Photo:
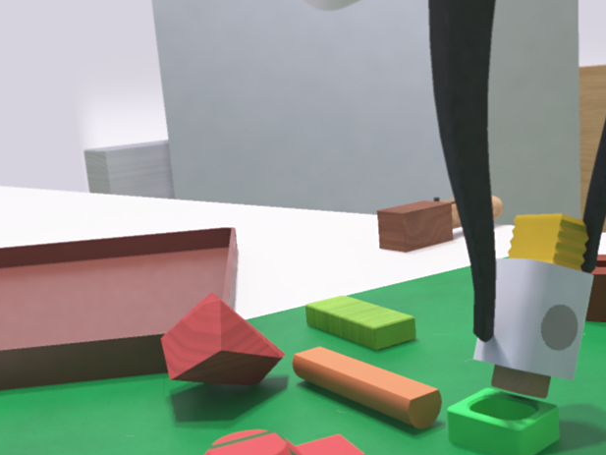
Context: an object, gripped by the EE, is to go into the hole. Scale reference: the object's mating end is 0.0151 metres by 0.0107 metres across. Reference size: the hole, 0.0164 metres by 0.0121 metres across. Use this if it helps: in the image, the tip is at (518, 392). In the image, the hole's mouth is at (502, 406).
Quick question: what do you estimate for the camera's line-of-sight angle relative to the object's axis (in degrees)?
87.3°
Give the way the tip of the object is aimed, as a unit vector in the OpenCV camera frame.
[-0.20, 0.98, -0.05]
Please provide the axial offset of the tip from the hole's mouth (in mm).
2.5 mm
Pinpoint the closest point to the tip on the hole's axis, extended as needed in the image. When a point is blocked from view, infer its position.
(501, 397)
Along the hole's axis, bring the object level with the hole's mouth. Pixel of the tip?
(518, 401)
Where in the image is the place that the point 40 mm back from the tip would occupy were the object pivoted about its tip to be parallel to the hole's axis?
(513, 238)
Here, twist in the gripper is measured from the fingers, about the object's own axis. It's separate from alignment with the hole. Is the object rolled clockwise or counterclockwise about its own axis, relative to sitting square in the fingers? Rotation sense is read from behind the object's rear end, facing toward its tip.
counterclockwise
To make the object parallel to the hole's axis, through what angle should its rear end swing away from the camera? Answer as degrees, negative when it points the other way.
-18.7
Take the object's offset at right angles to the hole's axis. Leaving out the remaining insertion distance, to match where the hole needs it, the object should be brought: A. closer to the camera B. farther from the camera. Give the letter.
A
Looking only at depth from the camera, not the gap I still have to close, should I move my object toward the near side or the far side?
Toward the near side.
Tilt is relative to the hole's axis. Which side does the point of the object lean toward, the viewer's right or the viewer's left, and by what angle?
The viewer's left, 12.6°
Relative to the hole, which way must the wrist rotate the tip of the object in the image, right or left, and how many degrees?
Right, 12.6 degrees
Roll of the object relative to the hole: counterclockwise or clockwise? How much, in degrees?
clockwise, 20.1°
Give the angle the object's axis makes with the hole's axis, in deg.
22.5°
